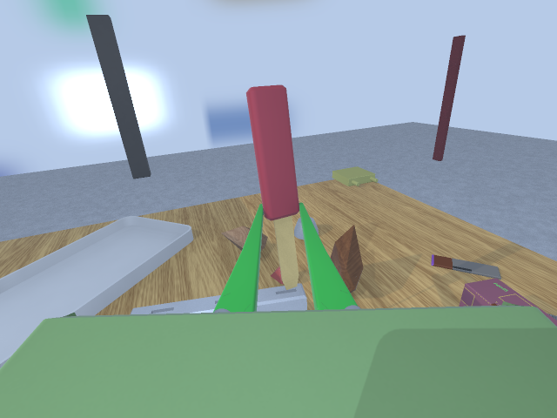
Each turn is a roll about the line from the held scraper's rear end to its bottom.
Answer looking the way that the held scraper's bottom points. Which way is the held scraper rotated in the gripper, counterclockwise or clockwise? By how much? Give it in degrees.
Counterclockwise, 24.4°

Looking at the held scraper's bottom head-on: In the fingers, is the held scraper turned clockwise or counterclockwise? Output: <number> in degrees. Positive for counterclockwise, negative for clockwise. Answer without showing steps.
-24.4

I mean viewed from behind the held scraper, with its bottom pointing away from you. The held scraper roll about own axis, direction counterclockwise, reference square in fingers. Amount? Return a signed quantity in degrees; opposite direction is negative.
24.4
